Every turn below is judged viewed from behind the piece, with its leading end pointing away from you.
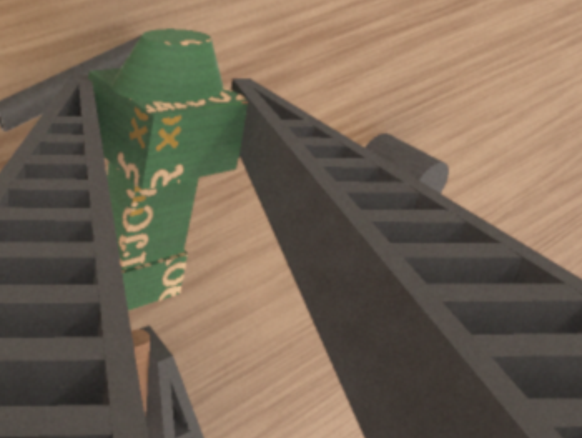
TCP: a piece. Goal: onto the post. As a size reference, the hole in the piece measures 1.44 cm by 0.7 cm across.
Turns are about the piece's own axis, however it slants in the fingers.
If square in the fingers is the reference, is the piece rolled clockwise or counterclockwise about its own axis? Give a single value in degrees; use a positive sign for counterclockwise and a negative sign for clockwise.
28
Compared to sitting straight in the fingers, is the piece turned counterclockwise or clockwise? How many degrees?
28° counterclockwise
